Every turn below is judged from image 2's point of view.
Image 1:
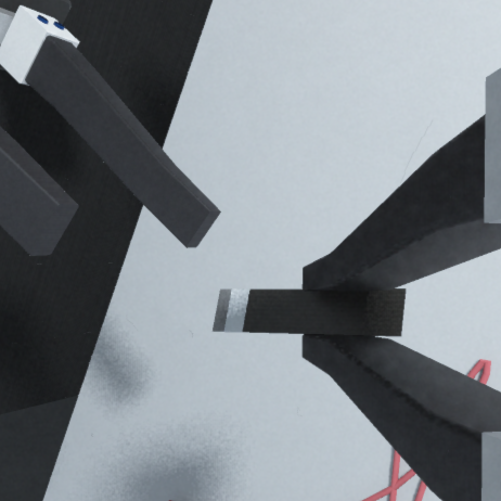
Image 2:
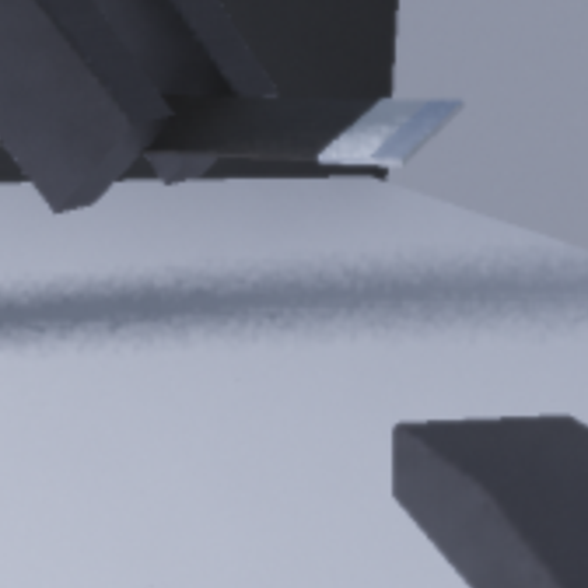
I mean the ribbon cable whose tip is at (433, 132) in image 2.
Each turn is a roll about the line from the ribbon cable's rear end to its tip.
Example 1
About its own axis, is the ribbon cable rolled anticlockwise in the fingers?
yes
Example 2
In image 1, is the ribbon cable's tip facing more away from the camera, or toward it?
away
